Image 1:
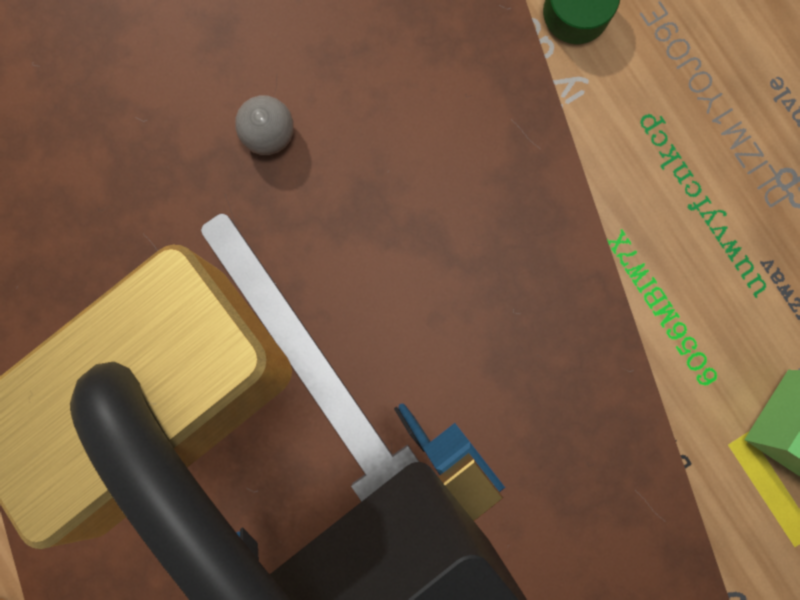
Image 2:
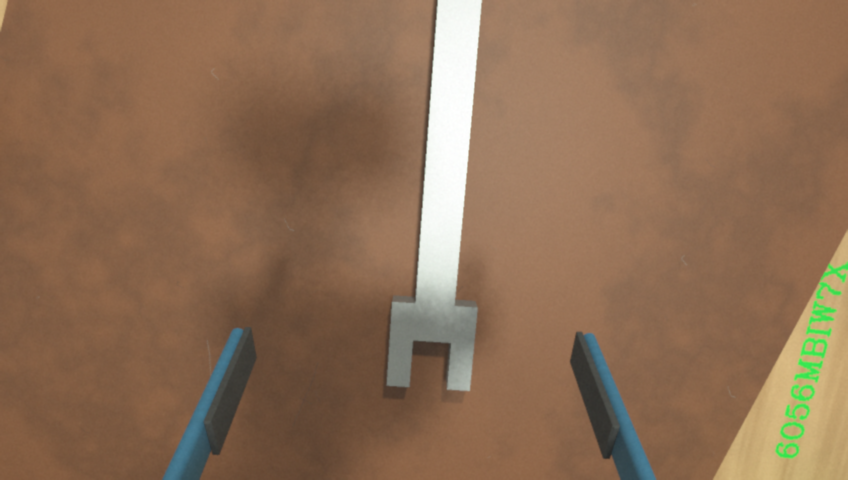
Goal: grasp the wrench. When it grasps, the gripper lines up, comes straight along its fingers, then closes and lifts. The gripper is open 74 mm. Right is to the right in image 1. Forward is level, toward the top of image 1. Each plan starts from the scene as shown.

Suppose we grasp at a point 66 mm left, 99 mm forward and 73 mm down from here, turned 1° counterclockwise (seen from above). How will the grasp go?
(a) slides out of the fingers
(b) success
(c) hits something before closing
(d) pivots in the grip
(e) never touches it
e

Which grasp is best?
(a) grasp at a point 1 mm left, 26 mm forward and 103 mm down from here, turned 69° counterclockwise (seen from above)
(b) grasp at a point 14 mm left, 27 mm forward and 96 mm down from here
(b)

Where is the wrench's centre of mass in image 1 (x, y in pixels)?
(325, 384)

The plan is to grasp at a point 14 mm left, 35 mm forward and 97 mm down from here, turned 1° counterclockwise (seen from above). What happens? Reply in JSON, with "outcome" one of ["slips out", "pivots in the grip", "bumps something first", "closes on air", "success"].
{"outcome": "success"}

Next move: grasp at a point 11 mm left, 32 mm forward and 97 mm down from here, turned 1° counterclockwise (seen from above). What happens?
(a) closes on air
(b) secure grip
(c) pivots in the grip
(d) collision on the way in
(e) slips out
b

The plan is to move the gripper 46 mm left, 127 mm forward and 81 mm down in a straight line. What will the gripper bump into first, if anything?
Nothing

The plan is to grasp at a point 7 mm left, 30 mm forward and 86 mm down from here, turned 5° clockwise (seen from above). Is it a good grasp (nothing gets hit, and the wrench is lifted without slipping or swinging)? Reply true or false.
false

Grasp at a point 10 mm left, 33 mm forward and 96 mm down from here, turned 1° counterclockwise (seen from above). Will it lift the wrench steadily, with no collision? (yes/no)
yes

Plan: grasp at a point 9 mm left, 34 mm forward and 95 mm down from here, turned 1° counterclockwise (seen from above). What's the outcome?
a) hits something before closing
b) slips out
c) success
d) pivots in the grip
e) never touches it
c

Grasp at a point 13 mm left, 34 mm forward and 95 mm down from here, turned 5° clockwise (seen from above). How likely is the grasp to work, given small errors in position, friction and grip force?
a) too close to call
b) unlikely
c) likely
a

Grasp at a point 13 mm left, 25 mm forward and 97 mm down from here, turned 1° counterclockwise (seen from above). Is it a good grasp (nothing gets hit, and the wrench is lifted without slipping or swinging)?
Yes.
